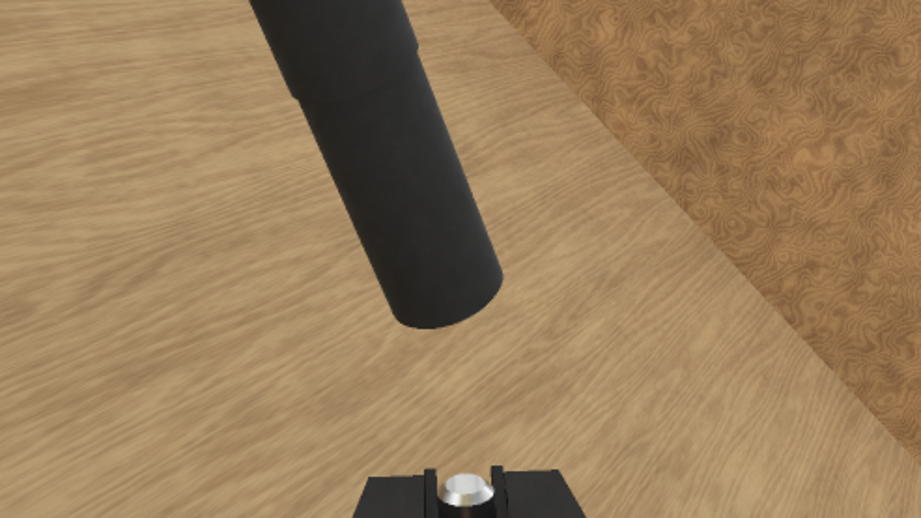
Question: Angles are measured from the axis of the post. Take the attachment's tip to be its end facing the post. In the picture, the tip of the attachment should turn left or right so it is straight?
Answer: left
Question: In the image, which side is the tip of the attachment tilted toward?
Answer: Right
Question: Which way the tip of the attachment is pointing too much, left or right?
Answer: It points too much to the right.
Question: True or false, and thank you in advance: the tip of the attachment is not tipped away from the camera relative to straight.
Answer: False
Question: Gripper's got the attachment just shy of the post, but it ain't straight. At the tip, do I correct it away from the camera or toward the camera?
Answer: Toward
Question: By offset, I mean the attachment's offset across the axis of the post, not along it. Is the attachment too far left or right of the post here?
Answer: left
